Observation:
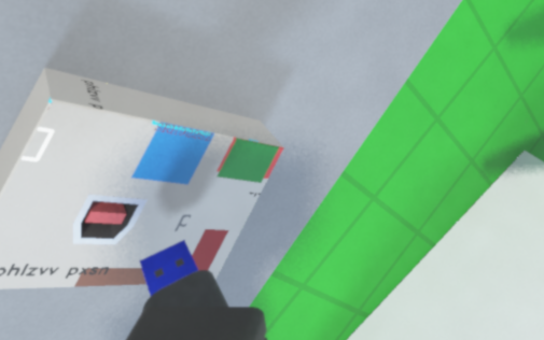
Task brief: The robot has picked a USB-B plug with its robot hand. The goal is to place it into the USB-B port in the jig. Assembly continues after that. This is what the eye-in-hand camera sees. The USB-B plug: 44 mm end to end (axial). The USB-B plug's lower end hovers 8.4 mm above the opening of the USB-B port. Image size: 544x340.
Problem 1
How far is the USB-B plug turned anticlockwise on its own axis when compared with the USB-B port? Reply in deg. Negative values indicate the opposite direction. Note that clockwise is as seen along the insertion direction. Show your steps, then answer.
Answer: Across its tip, its midline runs from (143, 274) to (187, 253)
Matched to the USB-B port, that would run from (145, 263) to (185, 264)
So it's rolled about 36° anticlockwise
=> 36

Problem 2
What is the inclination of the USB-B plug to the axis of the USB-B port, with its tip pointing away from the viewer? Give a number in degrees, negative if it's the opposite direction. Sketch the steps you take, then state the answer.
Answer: If it were straight, the USB-B plug would be seen about 44° from end-on
It's seen about 41° from end-on
Its back end leans 44 - 41 = 3° toward the viewer, so its tip points away from the viewer
=> 3

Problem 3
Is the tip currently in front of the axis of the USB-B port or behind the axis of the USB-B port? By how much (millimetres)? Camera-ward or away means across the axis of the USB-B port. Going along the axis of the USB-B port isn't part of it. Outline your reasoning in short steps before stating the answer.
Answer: Tip at (166, 263), USB-B port at (107, 220)
Gap along the axis ≈ 8.4 mm
Pushed straight in, it lands at (155, 237)
Its miss has a component of 35.6 px away from the viewer
Scale that way ≈ 3.93 px/mm
Offset = 35.6 / 3.93 = 9.1 mm
=> behind, 9.1 mm
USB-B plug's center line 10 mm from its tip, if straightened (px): (180, 300)
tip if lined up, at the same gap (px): (114, 248)
